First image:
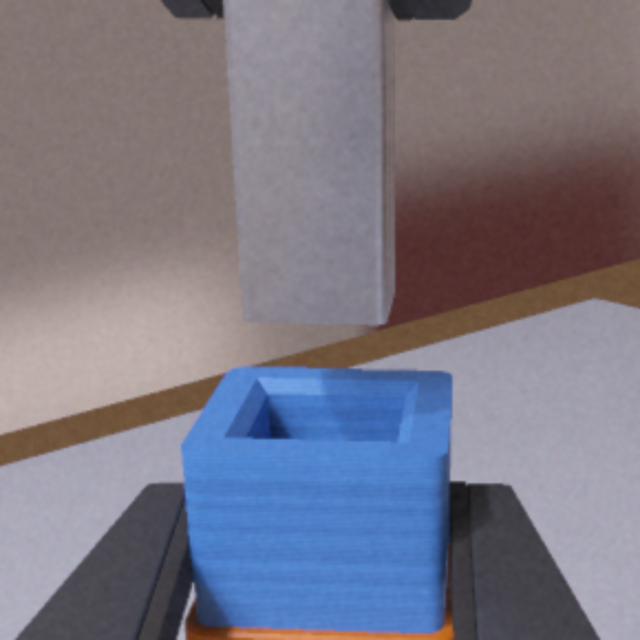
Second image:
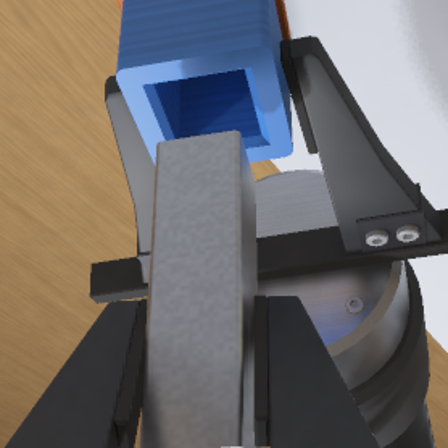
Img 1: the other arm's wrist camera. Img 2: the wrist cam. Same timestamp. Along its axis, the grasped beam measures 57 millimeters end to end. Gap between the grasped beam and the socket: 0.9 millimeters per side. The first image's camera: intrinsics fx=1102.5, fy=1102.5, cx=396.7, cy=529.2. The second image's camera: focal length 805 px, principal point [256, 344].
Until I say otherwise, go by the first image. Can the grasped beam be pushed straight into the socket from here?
Yes. It's lined up and straight, so push it straight in.
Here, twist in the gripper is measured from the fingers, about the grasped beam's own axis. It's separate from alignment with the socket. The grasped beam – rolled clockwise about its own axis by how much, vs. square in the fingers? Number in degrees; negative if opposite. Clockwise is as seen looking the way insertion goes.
-9
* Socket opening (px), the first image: [327, 407]
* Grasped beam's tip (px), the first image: [322, 305]
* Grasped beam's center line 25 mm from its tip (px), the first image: [315, 55]
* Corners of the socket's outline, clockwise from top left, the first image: [267, 381], [405, 384], [396, 436], [240, 433]
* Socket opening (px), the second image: [209, 116]
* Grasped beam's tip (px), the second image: [207, 165]
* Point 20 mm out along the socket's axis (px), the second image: [208, 201]
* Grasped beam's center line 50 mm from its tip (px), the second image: [203, 422]
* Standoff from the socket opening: 11.8 mm
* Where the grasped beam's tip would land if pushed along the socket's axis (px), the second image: [208, 116]
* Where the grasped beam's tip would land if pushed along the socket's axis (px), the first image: [325, 407]
